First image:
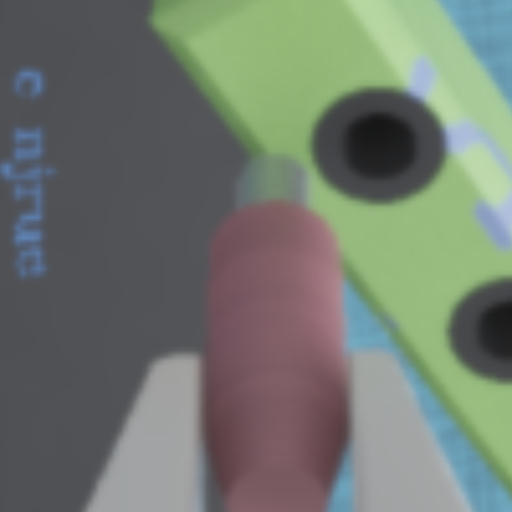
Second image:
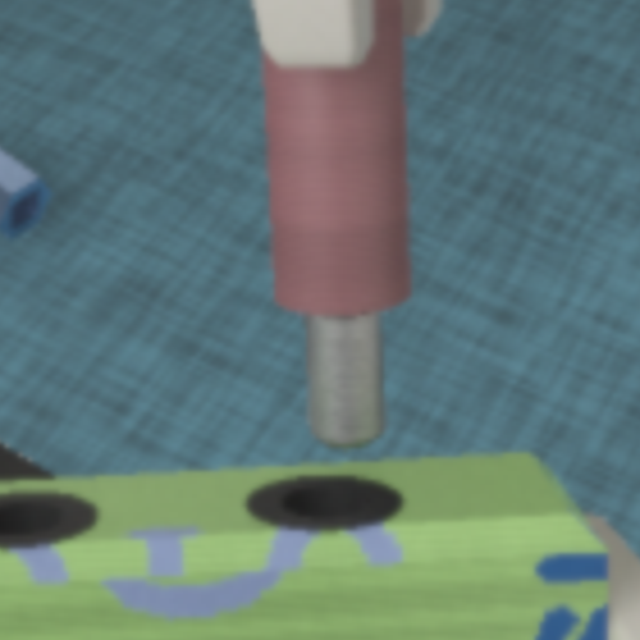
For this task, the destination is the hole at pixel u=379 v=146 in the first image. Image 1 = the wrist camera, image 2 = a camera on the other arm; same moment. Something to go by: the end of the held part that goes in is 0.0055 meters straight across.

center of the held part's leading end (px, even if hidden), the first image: (274, 177)
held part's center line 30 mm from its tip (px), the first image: (276, 417)
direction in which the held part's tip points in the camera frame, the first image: [-0.02, -0.47, 0.88]
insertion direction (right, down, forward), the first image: [0.02, -0.47, 0.88]
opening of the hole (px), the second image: (324, 502)
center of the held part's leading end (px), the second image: (348, 439)
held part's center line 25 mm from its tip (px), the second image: (334, 101)
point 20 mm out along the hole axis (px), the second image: (315, 218)
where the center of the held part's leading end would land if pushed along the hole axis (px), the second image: (348, 461)
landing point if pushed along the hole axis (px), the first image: (275, 165)
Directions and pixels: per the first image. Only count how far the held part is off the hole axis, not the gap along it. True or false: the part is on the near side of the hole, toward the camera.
False
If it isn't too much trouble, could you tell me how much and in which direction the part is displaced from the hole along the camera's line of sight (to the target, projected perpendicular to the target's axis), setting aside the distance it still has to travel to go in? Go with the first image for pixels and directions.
2.1 mm away from the camera
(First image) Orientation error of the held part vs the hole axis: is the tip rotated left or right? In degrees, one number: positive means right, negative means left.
-2
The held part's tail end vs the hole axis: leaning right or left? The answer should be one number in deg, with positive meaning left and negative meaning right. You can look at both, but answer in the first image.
-2
